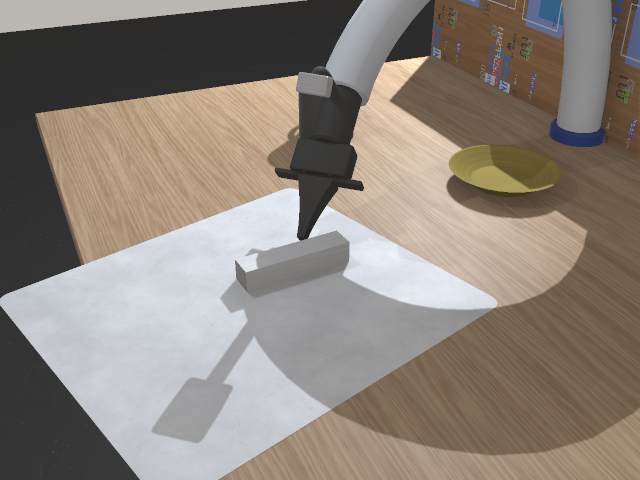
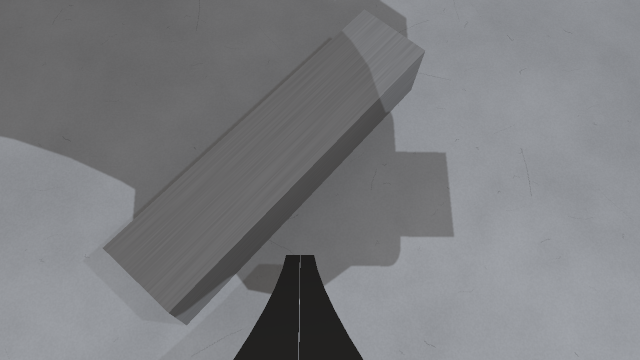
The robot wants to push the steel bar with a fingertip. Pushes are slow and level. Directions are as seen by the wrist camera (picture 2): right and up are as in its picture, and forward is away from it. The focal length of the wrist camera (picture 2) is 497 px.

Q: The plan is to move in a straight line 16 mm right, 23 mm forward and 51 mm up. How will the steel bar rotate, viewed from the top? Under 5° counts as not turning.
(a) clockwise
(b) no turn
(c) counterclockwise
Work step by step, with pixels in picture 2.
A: The push goes from (299, 270) to (341, 131).
In picture 2, it goes mostly up.
The center of mass is at (282, 156).
The push's line passes right of the center of mass.
Pushing up, right of the center of mass, turns it counterclockwise.
Answer: c
